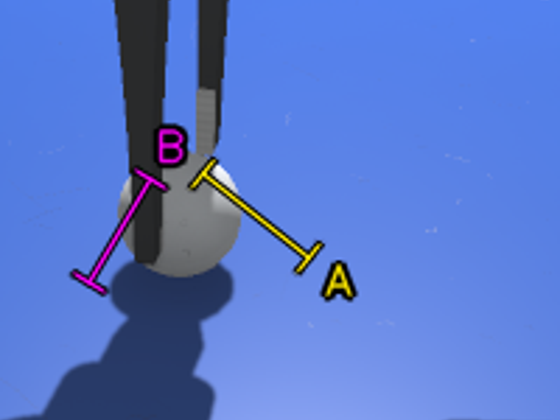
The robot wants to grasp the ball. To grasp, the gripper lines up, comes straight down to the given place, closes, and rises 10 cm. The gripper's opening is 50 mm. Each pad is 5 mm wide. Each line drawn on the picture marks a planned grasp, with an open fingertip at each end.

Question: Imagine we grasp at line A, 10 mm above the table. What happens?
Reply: The fingers miss it, and close on air.
